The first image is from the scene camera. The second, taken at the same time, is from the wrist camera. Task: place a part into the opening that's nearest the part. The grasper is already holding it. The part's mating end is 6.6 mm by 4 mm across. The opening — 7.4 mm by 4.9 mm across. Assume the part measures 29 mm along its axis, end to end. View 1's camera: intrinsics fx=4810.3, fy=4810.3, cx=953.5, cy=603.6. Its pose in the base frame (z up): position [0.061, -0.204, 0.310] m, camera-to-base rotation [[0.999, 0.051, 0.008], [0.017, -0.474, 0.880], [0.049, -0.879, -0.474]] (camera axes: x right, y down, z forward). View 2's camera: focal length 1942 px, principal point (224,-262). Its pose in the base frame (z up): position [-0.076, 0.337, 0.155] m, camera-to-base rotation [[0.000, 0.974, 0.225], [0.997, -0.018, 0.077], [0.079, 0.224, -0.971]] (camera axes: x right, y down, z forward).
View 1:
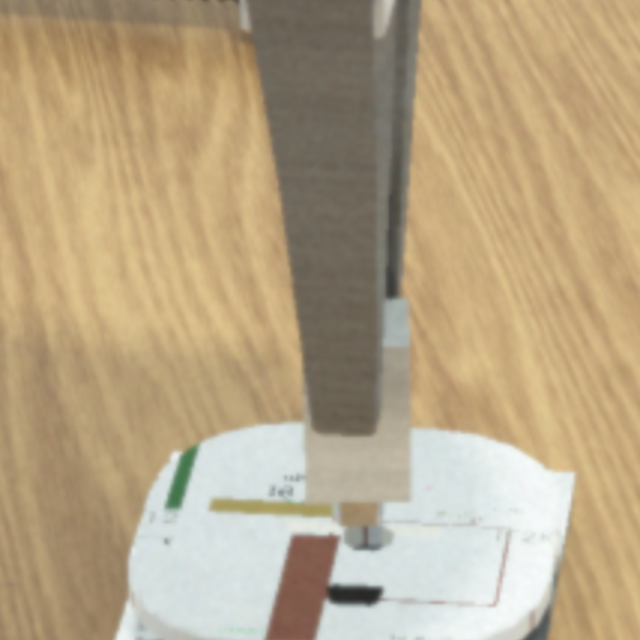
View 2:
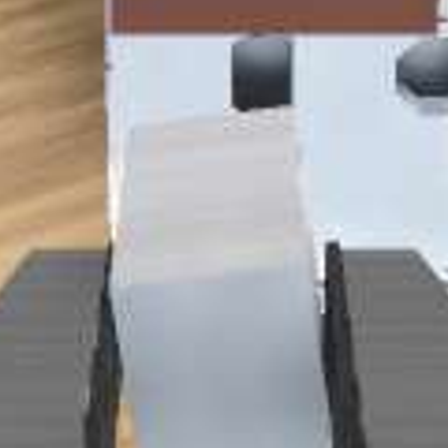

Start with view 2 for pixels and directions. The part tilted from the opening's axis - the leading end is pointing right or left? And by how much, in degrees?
0°
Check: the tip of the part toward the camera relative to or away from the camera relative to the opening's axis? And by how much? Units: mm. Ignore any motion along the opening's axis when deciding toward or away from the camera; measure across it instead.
Away, 1.2 mm
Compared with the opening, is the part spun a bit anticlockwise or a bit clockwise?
anticlockwise
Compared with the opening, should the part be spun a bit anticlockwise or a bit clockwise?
clockwise
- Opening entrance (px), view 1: (354,595)
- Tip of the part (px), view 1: (358,519)
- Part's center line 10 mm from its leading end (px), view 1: (357,453)
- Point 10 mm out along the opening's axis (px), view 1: (352,530)
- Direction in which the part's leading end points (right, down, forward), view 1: [-0.05, 0.84, 0.54]
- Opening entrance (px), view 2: (261,76)
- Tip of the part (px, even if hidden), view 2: (223,163)
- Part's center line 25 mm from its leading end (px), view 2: (223,340)
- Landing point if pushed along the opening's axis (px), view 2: (223,90)
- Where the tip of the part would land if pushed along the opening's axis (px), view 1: (360,608)
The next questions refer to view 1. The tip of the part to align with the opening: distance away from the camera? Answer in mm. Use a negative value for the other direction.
3.3
